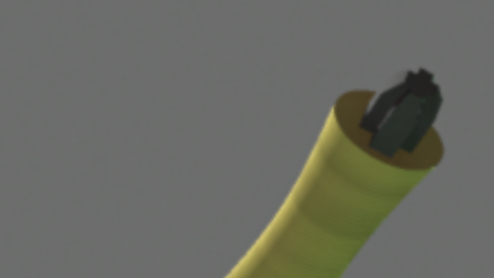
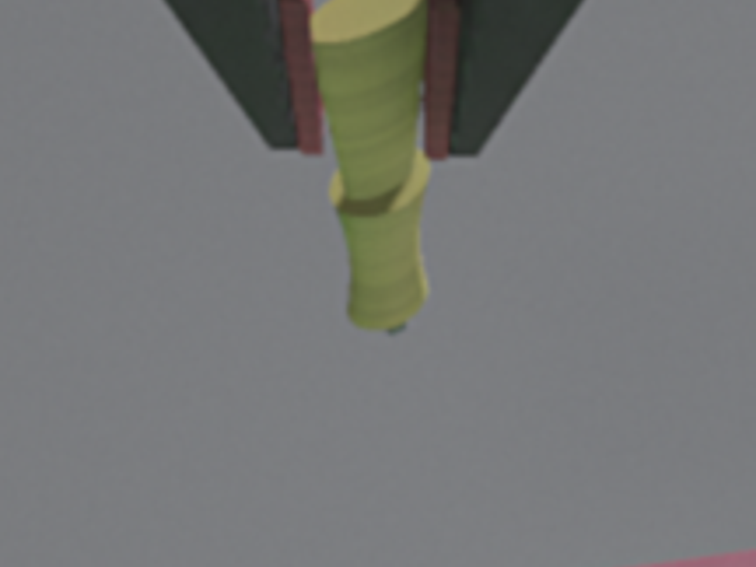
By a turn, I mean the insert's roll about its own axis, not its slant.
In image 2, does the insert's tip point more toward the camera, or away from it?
away
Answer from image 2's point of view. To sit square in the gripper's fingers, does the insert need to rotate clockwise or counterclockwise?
clockwise
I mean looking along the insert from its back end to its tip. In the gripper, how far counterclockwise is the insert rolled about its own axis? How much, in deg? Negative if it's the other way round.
27
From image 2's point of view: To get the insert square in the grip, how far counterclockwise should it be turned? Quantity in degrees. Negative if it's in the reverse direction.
-27
